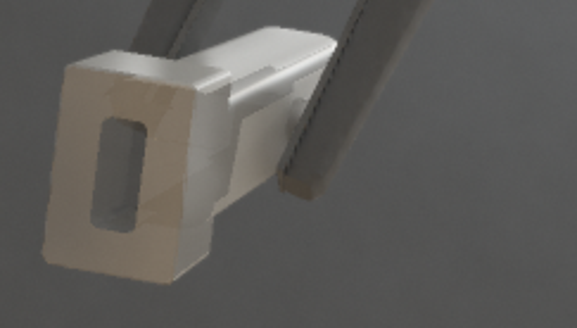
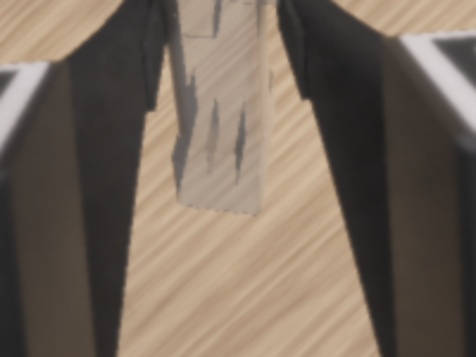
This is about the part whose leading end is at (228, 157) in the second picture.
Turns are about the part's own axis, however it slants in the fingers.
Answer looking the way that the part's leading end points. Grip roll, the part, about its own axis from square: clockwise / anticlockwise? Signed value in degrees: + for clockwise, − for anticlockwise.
12.5
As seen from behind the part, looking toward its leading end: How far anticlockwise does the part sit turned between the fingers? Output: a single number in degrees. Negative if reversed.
-12.5
